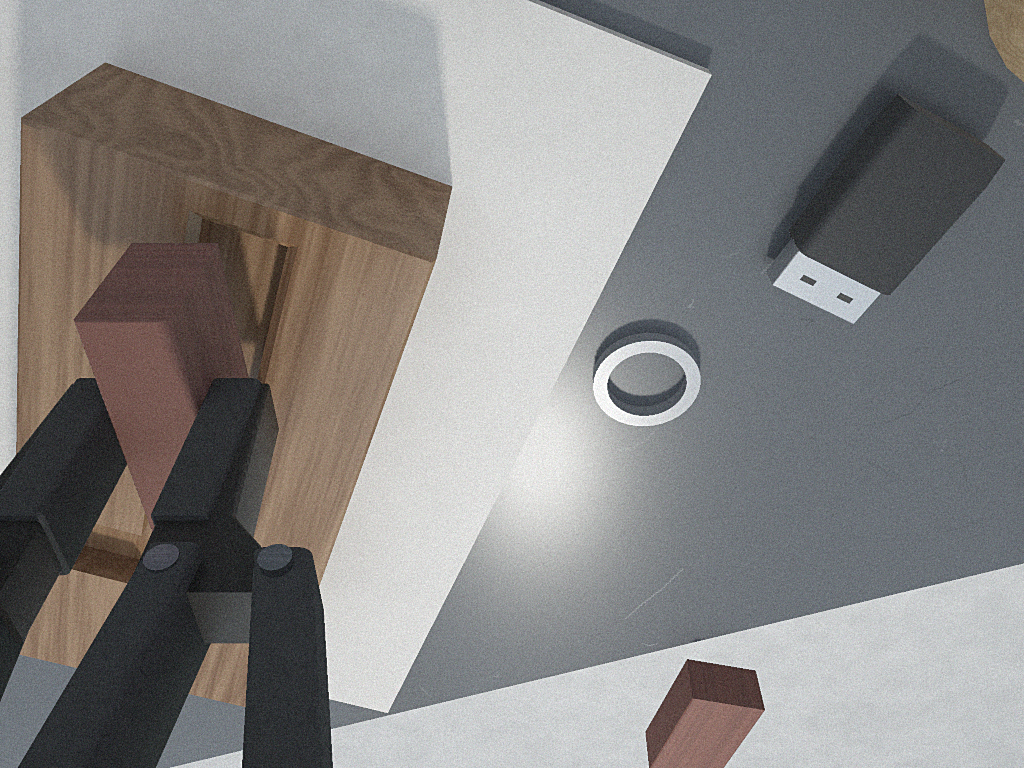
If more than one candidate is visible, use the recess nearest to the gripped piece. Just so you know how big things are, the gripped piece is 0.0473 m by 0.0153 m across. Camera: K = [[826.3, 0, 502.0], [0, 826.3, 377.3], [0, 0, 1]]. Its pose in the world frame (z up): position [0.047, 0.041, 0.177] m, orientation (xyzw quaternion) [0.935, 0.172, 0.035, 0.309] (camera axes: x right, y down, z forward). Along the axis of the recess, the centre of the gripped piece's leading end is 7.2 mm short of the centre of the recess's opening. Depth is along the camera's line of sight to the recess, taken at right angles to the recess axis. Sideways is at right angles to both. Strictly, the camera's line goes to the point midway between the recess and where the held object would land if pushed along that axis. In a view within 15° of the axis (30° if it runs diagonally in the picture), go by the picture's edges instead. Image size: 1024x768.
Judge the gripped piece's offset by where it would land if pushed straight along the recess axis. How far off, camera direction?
1 mm too close to the camera.
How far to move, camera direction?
1 mm away from the camera.
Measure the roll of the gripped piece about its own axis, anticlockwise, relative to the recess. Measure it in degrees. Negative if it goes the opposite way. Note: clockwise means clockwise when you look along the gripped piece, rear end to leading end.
+20
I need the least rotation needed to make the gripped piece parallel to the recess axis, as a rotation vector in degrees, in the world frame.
[0, -2, 0]
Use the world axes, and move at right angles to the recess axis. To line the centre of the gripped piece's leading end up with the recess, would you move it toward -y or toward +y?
-y
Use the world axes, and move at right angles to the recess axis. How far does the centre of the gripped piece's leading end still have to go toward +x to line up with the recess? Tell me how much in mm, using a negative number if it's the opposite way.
+2
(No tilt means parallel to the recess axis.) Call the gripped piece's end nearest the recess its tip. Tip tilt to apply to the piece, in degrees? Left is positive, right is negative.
-2°
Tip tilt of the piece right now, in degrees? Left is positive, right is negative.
+2°
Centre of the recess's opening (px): x=222, y=337
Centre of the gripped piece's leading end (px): x=204, y=350
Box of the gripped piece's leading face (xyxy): [132, 242, 264, 441]
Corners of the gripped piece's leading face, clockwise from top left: x=132, y=242, x=218, y=242, x=264, y=441, x=192, y=441
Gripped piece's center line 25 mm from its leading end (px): x=161, y=434
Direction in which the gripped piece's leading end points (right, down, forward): [0.00, -0.60, 0.80]
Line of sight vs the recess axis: 39°
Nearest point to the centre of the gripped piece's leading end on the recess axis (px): x=211, y=358
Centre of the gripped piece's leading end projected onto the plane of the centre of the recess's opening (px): x=215, y=330
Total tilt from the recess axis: 2°
